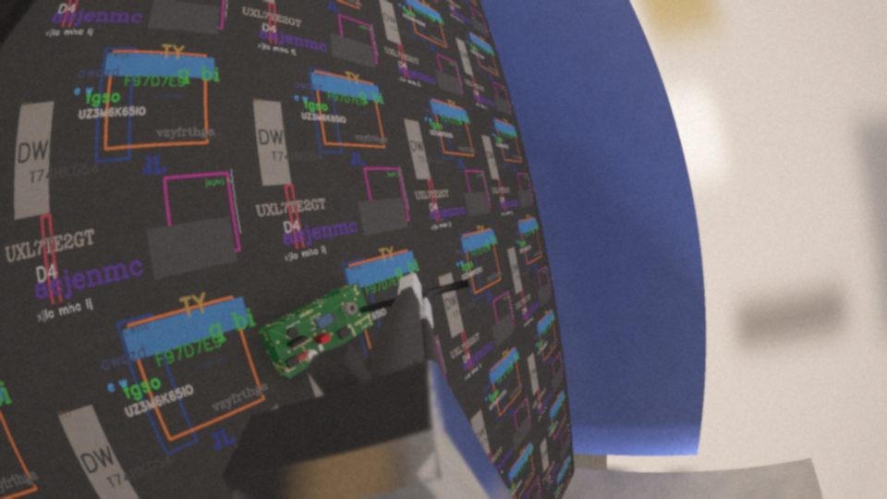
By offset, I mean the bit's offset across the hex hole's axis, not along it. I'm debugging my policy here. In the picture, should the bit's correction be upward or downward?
Upward
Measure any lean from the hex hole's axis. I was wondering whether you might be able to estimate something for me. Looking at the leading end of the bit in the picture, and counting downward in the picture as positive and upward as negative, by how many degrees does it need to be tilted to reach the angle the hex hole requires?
-7.7°
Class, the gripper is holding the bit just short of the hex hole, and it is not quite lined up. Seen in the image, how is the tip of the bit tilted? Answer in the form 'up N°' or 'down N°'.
down 7.7°
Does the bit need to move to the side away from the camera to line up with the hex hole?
Yes
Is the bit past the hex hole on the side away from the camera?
No
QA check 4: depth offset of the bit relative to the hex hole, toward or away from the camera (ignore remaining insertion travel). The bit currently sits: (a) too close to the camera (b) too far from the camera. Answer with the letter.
a
